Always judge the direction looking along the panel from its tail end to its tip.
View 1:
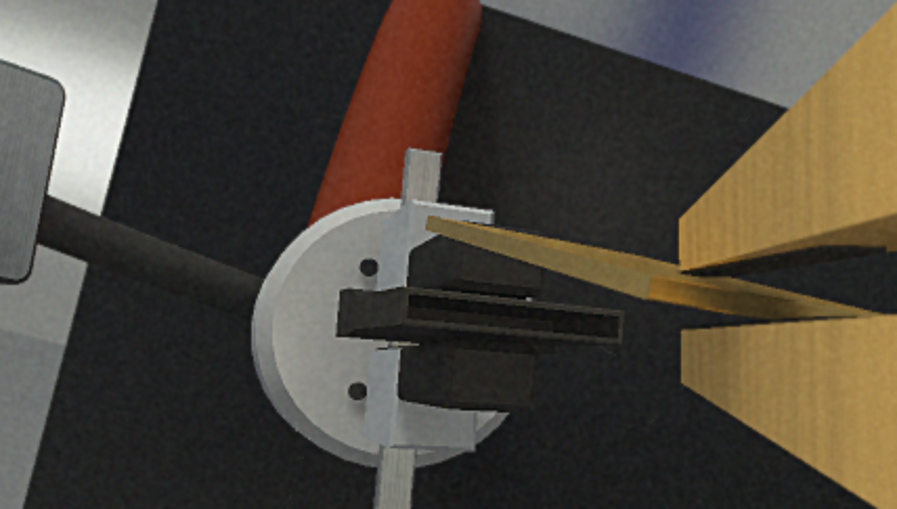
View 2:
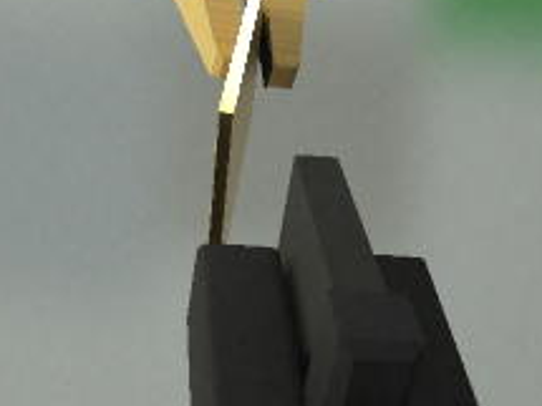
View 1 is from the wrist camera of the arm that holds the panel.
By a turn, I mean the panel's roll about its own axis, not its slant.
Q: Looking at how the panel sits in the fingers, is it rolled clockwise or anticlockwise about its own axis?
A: clockwise
